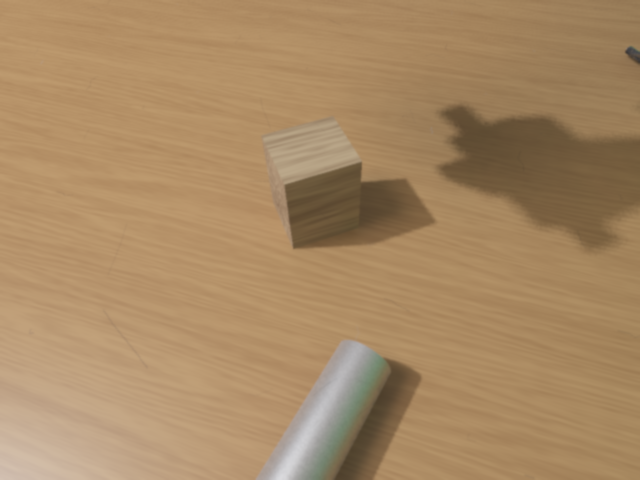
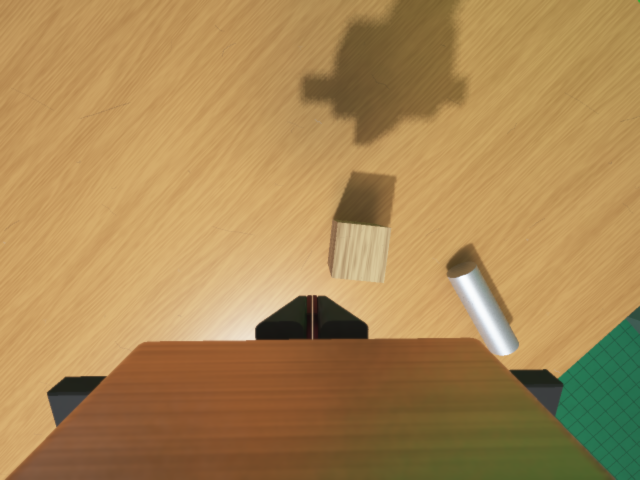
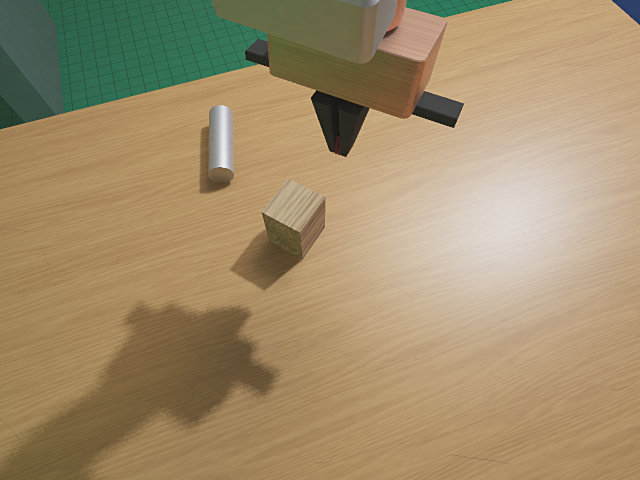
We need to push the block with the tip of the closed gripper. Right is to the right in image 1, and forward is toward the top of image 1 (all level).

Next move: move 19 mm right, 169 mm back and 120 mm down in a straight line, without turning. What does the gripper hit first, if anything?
The solid steel rod
